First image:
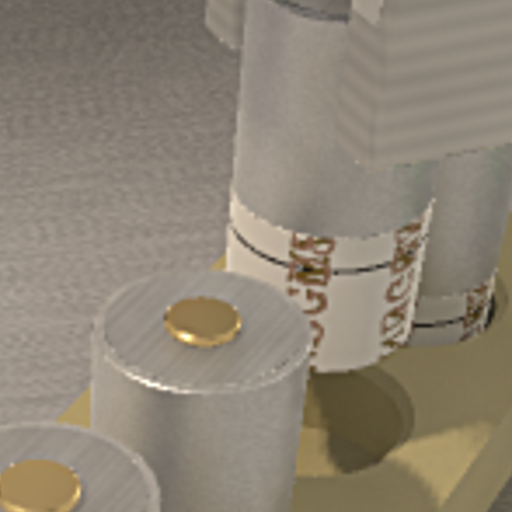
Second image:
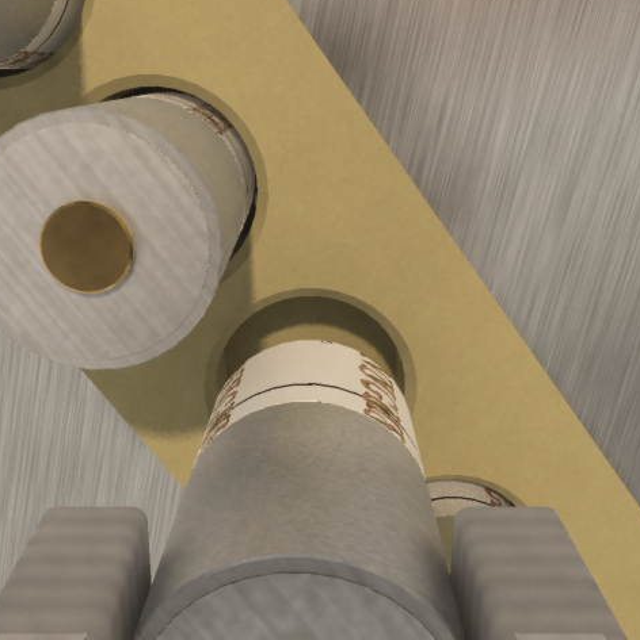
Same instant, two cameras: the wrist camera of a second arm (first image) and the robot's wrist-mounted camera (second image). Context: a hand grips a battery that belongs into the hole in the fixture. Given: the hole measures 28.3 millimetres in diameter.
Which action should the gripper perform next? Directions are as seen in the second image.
It's lined up and straight, so guide it straight in.

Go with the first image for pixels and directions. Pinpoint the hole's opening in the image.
(305, 407)

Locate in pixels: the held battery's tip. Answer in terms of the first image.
(315, 317)

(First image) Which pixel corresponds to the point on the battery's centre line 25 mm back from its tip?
(335, 158)

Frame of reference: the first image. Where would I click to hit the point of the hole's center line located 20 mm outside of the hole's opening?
(320, 292)

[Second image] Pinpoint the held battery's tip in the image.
(310, 434)

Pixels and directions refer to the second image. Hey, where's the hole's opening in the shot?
(310, 390)

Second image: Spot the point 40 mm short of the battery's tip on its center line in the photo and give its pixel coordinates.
(301, 628)

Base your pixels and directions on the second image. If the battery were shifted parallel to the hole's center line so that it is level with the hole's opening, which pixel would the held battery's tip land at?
(310, 389)

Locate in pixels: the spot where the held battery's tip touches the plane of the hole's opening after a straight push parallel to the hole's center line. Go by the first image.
(303, 408)

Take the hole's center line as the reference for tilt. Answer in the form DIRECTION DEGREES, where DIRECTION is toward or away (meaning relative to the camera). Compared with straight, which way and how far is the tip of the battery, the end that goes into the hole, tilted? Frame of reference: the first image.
away 2

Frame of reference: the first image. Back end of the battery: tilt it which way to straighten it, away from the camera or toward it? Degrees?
Away from the camera, 2°
